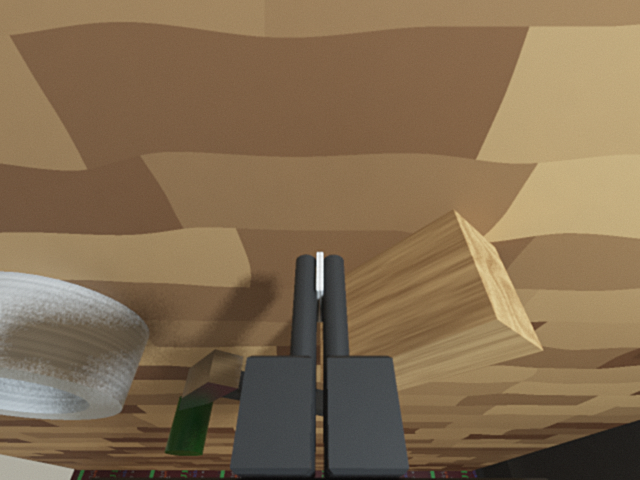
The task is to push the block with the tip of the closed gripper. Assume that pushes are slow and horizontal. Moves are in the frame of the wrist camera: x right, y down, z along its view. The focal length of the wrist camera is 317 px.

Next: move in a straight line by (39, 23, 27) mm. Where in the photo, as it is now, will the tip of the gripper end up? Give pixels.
(404, 315)

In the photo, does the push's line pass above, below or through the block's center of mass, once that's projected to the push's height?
Through it

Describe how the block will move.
It slides along with almost no turn.

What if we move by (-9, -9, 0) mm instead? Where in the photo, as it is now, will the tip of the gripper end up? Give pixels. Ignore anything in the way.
(296, 246)

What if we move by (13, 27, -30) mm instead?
(366, 374)

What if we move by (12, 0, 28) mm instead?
(344, 264)

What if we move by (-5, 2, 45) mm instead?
(309, 265)

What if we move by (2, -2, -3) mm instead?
(325, 267)

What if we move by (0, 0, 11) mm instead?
(319, 268)
